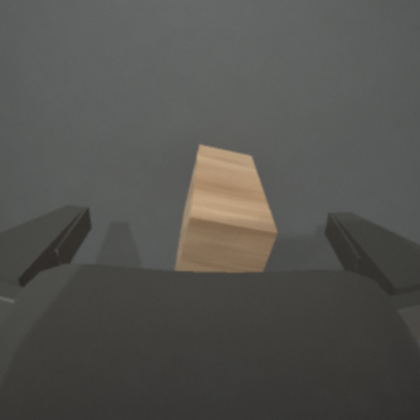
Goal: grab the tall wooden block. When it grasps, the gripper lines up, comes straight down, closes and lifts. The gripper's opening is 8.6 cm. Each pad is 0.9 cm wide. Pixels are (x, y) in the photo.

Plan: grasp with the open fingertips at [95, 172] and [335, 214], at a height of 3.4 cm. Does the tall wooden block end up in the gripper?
Yes
